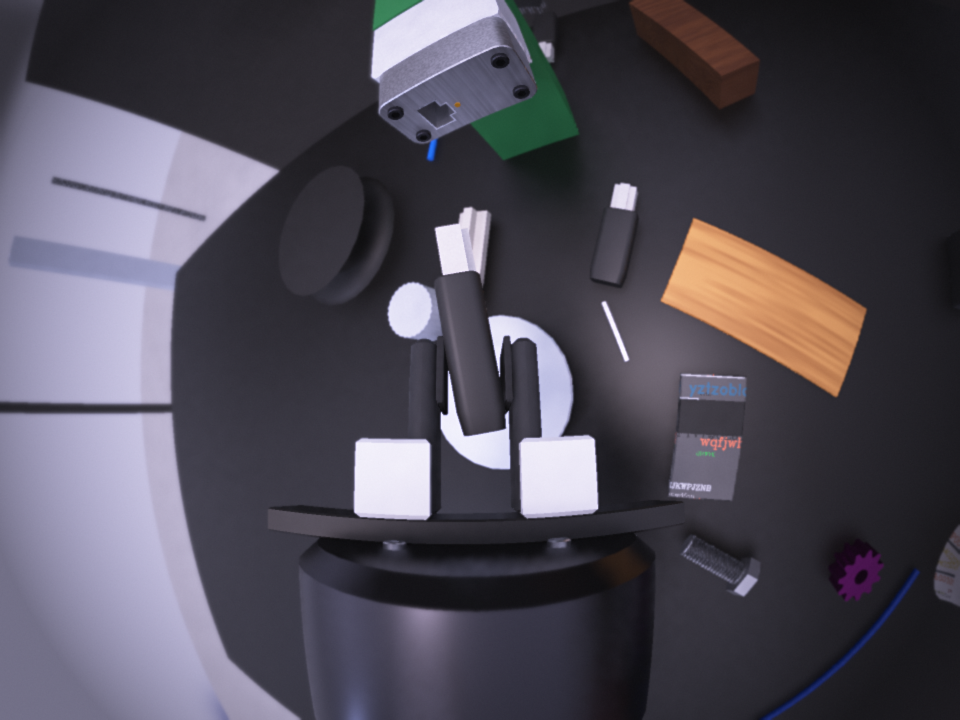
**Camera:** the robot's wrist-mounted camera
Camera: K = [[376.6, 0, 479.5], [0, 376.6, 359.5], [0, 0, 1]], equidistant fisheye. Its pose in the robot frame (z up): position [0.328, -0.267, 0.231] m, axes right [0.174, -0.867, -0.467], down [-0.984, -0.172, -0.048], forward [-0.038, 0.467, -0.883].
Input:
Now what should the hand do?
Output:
Tilt the gripped piece's tail end 3 degrees left, pivoting on its tip. Twist it 30 degrees counterclockwise, as seen from its tail end. Shift the gripped piece 0.9 mm away from the camera. Then push it straight in.

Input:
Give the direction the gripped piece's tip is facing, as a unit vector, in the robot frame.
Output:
[0.93, 0.38, 0.03]

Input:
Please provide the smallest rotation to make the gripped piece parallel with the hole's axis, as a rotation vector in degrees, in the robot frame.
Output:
[-1, 2, -3]
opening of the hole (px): (435, 115)
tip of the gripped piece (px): (448, 234)
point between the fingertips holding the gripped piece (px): (473, 347)
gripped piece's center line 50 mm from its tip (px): (480, 413)
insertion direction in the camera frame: [-0.13, -0.98, 0.12]
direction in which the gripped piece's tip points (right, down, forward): [-0.18, -0.98, 0.12]
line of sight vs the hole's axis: 45 degrees
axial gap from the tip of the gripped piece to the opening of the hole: 48.3 mm
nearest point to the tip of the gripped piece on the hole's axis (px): (449, 235)
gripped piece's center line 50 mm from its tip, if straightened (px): (470, 415)
